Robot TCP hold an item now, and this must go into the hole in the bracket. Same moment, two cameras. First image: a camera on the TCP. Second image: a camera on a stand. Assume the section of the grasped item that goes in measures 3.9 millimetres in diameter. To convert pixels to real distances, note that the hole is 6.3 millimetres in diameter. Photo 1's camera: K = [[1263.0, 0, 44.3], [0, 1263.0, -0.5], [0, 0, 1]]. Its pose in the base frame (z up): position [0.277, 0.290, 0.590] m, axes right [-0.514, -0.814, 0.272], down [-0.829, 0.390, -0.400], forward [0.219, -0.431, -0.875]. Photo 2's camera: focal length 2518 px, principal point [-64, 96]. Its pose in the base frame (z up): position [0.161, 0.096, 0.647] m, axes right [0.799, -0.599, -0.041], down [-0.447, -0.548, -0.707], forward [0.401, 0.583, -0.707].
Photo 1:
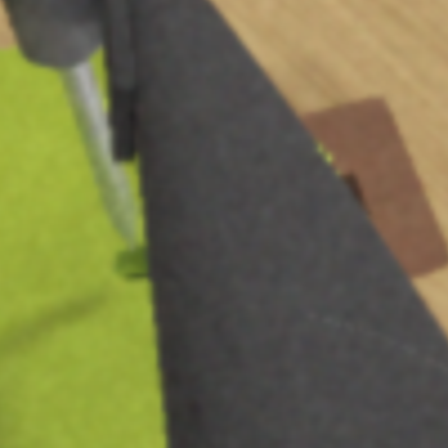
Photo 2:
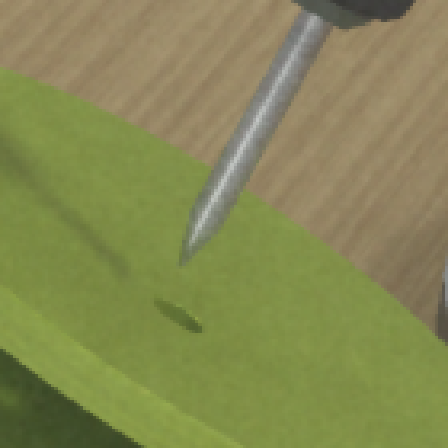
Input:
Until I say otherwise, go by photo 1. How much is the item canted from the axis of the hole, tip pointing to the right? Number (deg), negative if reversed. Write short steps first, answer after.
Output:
Tip at [133, 248]
30 mm back along its center line: [69, 54]
If it were straight, that would be at [107, 46]
The difference has a component of 37.9 px to the left
At about 9.01 px/mm, that's 37.9 / 9.01 = 4.2 mm
Its rear end leans asin(4.2 / 30) = 8° that way, so its tip points to the right
Final answer: 8
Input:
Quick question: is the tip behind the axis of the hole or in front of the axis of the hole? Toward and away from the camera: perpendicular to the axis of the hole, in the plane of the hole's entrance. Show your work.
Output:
Photo 1: tip at [133, 248], hole at [135, 261]
Photo 2: tip at [179, 266], hole at [178, 314]
Let g be the gap along the axis, d the offset away from photo 1's camera, and s the offset to the right in photo 1
s ≈ -0.1 mm
In photo 1 it looks 1.6 mm out along the axis: 0.73 g + 0.68 d = 1.6
In photo 2 it looks -2.6 mm across the axis (right is positive): 0.89 d + 0.46 s = -2.6
Solving: g = 4.9 mm, d = -2.9 mm
Final answer: in front
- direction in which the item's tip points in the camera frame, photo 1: [0.27, 0.82, 0.51]
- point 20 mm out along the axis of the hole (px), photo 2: [277, 160]
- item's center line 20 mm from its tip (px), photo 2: [270, 102]
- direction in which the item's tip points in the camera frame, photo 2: [-0.46, 0.87, 0.14]
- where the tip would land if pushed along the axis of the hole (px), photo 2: [156, 303]
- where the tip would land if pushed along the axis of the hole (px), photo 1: [137, 277]
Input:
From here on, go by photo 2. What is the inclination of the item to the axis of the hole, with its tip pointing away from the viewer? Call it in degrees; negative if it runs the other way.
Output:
-7
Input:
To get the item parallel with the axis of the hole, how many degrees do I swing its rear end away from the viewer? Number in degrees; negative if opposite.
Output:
-7
